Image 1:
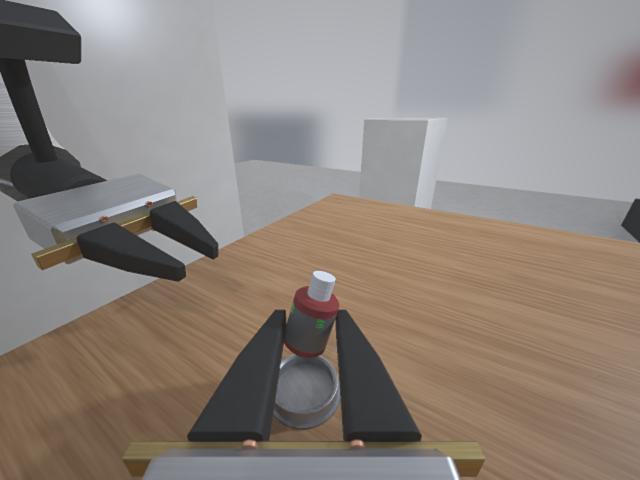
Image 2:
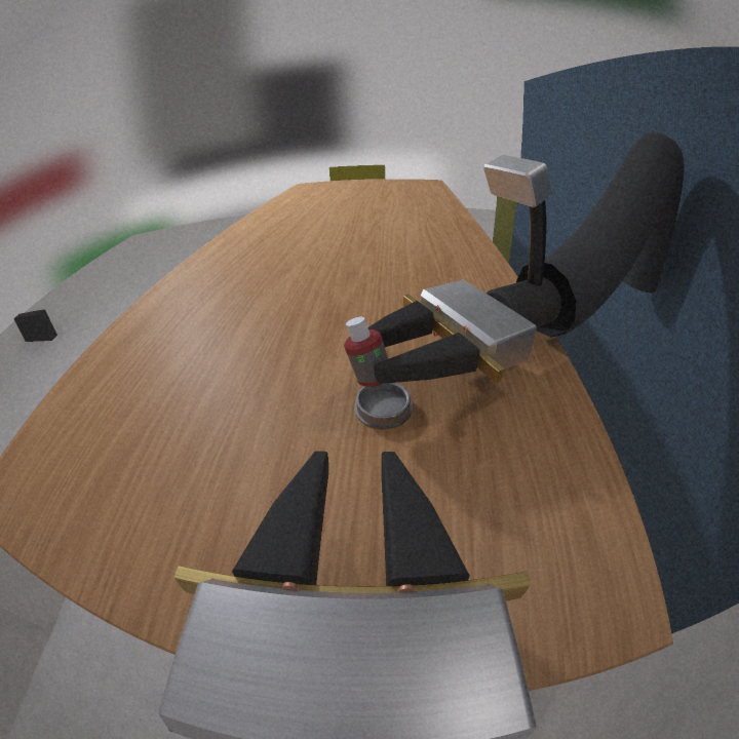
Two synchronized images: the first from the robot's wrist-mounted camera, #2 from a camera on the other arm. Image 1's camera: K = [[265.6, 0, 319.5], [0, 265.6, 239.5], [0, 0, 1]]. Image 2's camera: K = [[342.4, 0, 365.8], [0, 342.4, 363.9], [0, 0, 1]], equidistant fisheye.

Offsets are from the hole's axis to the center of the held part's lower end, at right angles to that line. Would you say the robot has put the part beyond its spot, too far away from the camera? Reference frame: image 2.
No
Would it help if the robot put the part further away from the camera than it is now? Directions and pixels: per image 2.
Yes
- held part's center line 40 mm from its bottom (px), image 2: (357, 328)
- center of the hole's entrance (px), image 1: (304, 379)
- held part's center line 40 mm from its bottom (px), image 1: (321, 284)
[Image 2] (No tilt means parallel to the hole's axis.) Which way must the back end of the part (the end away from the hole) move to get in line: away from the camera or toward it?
Toward it
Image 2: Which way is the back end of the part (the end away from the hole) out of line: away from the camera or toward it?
Away from the camera
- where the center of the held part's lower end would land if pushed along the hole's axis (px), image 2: (376, 400)
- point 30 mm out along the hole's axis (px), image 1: (302, 342)
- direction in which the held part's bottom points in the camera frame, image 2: [0.31, 0.83, 0.46]
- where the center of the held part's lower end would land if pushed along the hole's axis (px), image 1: (304, 370)
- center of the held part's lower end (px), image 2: (375, 377)
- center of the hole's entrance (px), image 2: (383, 397)
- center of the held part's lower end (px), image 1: (303, 344)
